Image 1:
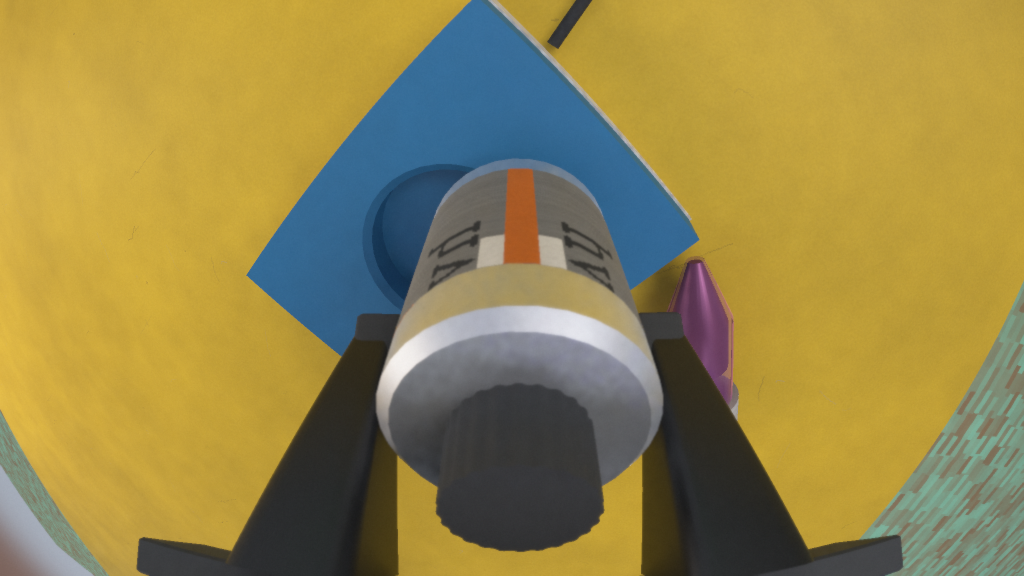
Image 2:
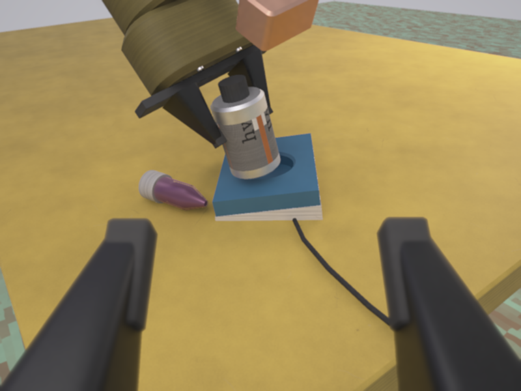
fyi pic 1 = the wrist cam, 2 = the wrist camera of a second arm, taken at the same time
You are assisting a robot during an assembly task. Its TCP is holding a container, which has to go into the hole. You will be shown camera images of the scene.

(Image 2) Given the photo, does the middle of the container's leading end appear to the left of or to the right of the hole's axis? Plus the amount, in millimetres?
8 mm left
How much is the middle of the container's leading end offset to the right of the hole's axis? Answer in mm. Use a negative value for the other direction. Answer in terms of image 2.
-8
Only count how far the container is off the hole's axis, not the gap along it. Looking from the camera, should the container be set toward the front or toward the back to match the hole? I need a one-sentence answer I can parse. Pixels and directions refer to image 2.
It should be set toward the back.
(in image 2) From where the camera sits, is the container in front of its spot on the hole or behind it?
in front
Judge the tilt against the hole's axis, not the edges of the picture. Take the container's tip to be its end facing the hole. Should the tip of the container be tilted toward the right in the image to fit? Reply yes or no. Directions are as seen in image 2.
no
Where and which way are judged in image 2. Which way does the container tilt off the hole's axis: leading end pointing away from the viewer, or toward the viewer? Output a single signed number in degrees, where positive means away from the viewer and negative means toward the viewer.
2
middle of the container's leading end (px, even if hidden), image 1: (518, 238)
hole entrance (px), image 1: (450, 254)
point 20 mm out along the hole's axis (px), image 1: (431, 296)
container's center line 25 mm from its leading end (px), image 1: (519, 301)
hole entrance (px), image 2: (266, 164)
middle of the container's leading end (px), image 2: (256, 166)
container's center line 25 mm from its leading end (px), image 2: (247, 137)
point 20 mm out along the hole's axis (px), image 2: (262, 141)
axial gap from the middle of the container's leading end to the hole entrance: 9 mm
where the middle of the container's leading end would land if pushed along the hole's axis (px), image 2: (258, 177)
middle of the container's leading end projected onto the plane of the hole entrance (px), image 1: (522, 222)
